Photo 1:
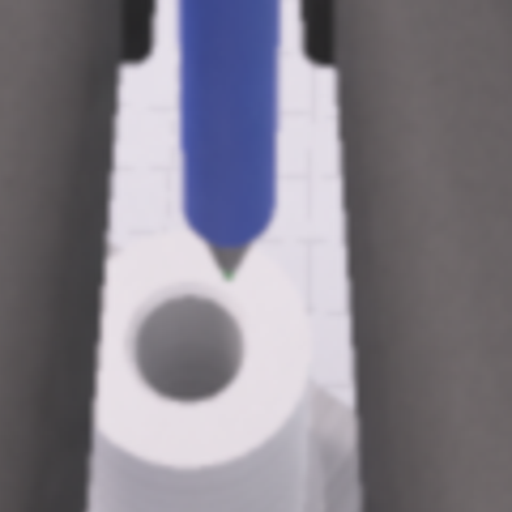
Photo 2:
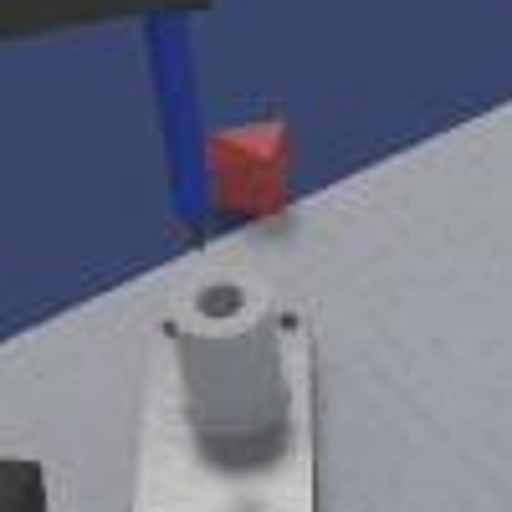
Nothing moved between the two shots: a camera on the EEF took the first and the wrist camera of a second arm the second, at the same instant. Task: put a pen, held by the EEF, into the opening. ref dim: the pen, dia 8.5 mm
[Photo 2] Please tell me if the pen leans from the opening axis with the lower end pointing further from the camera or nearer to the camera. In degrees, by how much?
0.0°

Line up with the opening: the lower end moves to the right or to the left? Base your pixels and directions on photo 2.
right

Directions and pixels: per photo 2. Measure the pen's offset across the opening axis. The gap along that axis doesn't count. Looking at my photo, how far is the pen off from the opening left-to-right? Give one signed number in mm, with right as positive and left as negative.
-2.4 mm

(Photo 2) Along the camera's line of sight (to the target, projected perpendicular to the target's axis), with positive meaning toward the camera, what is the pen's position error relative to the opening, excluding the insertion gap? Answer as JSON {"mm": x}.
{"mm": 5.5}
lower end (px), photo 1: [228, 278]
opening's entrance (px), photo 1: [189, 343]
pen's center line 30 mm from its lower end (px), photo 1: [229, 82]
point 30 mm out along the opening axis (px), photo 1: [186, 168]
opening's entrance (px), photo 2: [220, 299]
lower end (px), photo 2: [201, 252]
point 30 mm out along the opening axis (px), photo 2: [204, 198]
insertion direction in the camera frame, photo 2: [0.03, 0.74, 0.67]
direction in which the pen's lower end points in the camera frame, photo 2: [0.03, 0.74, 0.67]
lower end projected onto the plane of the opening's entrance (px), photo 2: [212, 317]
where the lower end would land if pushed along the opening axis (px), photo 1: [228, 388]
